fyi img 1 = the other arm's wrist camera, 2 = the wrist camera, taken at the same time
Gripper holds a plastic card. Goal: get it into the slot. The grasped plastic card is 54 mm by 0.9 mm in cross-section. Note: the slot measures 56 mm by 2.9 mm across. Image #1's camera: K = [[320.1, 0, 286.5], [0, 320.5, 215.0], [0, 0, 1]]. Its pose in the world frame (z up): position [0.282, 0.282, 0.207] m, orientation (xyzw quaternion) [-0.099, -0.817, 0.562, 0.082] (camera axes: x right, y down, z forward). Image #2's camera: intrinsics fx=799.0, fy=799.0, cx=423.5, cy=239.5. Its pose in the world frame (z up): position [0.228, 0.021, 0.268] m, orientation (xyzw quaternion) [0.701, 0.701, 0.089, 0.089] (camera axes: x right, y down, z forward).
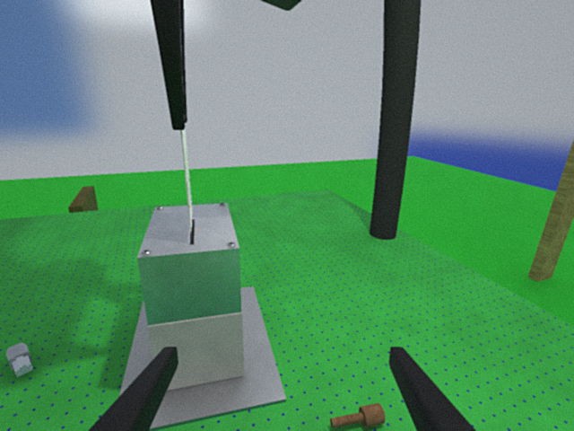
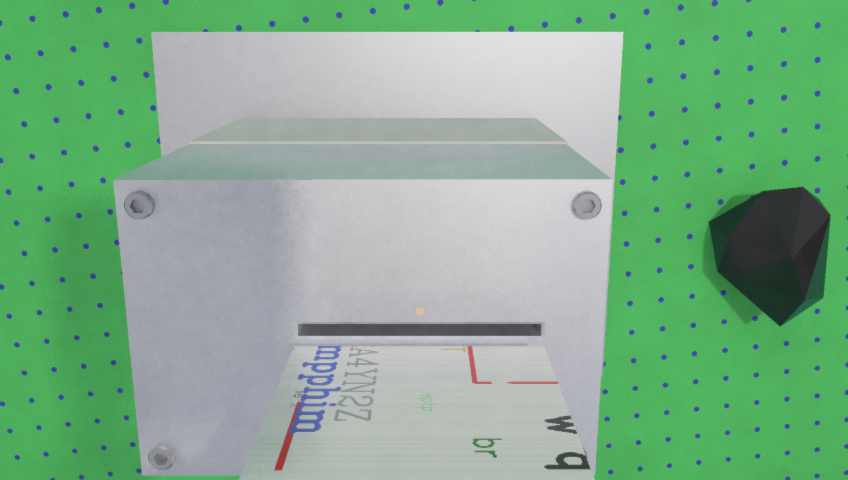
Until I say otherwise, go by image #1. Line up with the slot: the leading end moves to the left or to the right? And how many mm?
0.3 mm left

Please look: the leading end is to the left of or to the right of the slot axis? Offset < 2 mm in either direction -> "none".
none

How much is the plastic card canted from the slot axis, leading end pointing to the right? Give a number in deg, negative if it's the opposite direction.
0

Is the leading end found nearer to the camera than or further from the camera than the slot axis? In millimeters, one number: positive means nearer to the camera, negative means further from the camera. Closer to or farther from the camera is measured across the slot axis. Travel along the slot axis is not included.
-0.1

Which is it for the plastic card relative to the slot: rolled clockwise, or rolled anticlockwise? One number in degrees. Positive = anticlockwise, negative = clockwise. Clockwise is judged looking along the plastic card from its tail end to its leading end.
0

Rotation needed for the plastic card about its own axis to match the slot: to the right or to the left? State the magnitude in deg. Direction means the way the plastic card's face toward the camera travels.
0 degrees

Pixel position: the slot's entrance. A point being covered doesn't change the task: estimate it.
(192, 230)

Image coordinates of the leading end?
(191, 218)

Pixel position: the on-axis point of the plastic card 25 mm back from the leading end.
(188, 189)

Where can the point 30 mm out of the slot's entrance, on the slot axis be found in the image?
(189, 196)

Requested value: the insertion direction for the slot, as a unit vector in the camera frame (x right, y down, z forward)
[-0.02, 0.93, 0.35]

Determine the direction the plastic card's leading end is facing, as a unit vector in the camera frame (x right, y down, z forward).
[-0.02, 0.93, 0.36]

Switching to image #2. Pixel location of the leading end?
(419, 347)

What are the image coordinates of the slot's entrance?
(419, 331)

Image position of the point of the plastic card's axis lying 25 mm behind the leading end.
(418, 399)

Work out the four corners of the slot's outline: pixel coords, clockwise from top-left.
(297, 325), (542, 325), (541, 337), (297, 337)

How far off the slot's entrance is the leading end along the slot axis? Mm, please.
10.7 mm

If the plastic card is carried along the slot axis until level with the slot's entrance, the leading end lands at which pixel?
(419, 330)

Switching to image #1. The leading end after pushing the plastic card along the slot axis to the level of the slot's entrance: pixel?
(192, 230)
